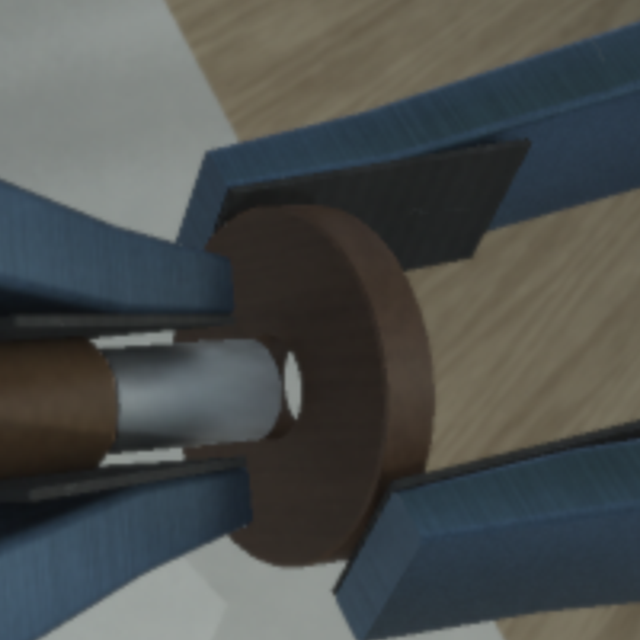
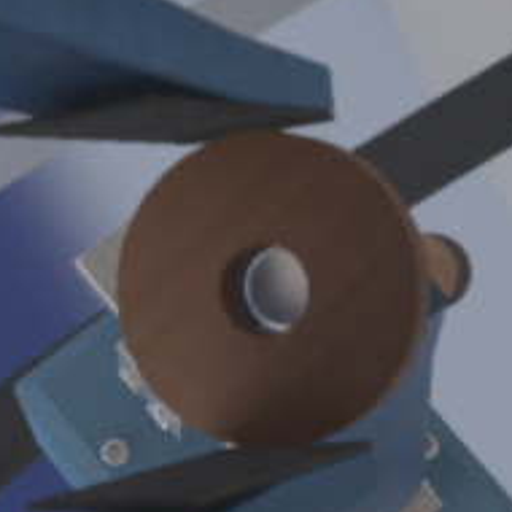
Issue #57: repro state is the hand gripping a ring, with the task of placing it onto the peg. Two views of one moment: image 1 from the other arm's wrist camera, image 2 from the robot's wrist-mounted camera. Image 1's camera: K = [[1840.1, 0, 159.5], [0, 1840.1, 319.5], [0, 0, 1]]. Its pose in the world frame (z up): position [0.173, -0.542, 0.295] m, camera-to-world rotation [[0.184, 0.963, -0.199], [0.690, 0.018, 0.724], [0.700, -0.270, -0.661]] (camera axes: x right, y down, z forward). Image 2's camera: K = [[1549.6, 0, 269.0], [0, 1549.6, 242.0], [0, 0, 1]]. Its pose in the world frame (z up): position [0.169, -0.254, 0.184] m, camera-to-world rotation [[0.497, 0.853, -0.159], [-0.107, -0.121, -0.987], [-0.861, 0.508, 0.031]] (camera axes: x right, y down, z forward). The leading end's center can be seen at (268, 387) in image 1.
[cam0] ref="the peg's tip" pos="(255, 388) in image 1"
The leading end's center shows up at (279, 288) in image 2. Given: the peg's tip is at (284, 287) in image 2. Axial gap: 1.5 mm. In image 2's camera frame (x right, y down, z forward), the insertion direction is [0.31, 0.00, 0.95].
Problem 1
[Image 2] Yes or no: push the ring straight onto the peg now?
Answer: Yes. It's lined up and straight, so push it straight on.
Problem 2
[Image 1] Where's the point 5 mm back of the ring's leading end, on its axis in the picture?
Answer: (313, 383)
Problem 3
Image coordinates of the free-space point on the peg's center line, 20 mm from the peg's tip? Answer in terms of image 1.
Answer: (424, 374)
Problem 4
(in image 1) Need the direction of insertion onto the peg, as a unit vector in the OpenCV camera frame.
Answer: [-0.84, 0.05, -0.54]
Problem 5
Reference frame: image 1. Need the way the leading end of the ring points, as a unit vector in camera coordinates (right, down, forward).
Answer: [-0.84, 0.05, -0.54]
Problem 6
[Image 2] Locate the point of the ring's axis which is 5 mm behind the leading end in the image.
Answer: (264, 290)
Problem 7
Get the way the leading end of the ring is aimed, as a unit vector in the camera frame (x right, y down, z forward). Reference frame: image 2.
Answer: [0.31, -0.01, 0.95]
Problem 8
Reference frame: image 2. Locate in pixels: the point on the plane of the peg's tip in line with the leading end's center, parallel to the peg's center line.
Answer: (283, 287)
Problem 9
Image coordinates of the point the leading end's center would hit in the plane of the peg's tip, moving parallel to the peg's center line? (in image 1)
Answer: (255, 388)
